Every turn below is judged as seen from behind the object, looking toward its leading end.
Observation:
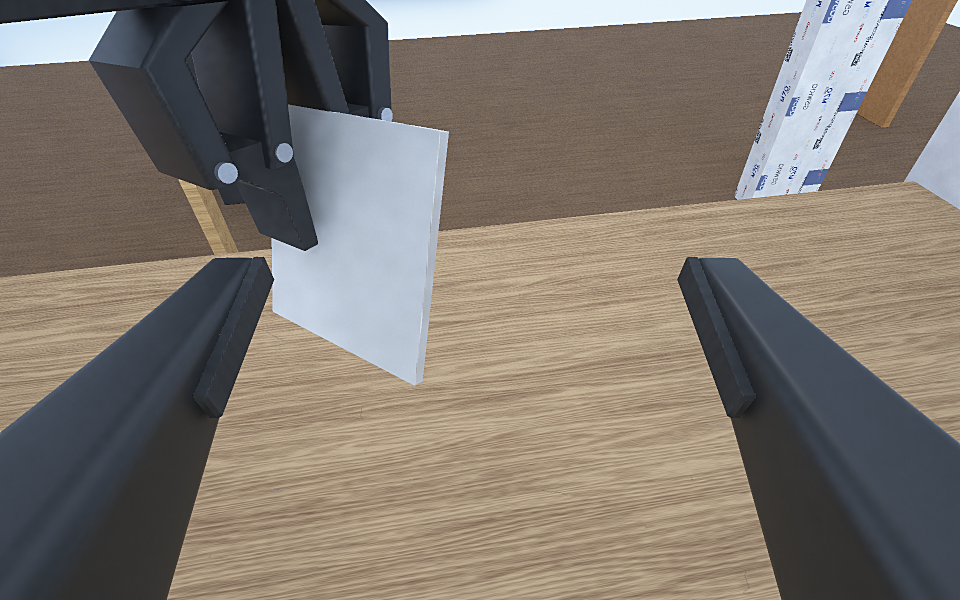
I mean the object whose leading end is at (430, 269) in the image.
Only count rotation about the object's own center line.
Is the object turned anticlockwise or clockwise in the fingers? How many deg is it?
18° anticlockwise

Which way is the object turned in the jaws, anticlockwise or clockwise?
Anticlockwise
